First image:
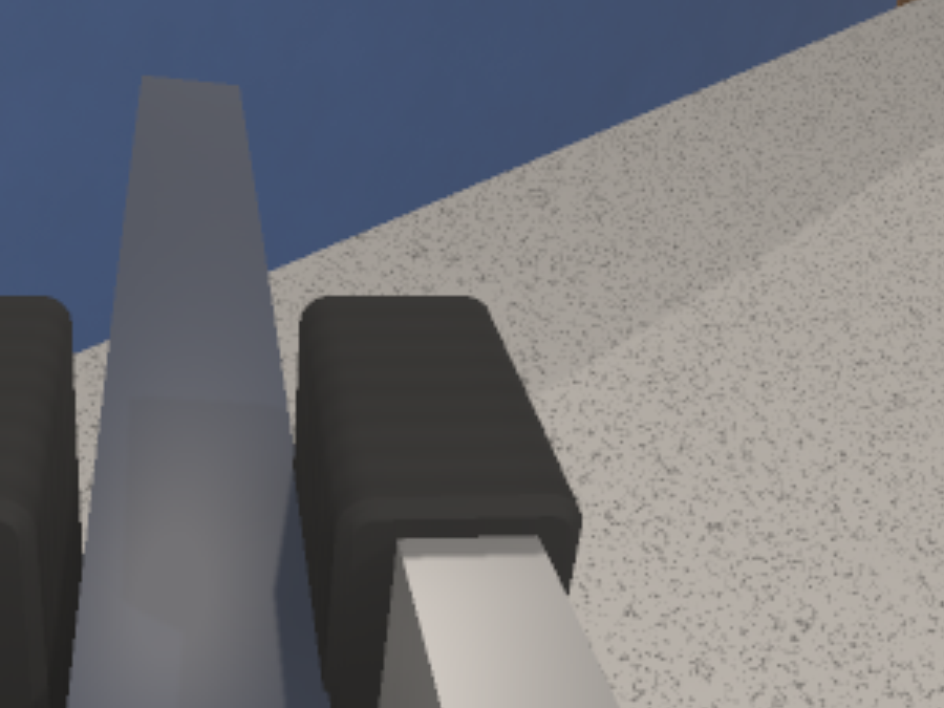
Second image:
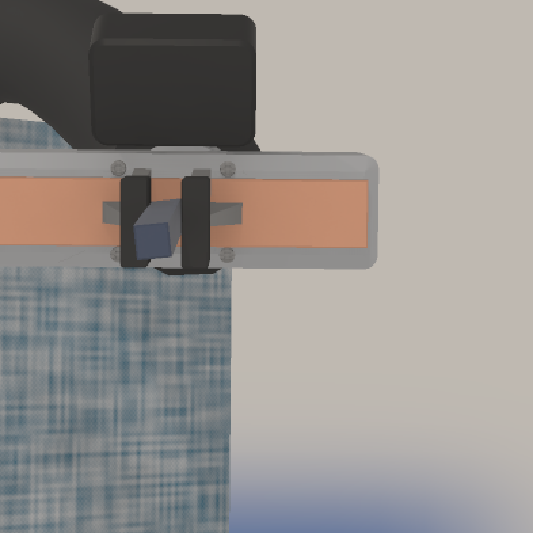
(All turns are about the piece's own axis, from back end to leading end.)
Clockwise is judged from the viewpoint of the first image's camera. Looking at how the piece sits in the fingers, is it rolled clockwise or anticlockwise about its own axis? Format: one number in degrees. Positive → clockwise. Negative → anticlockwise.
6
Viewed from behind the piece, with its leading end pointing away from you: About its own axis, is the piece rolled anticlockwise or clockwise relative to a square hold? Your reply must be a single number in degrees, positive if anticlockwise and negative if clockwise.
-6
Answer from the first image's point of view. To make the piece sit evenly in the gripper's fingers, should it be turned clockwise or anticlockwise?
Anticlockwise
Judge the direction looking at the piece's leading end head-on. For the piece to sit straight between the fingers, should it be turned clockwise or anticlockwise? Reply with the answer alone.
Clockwise
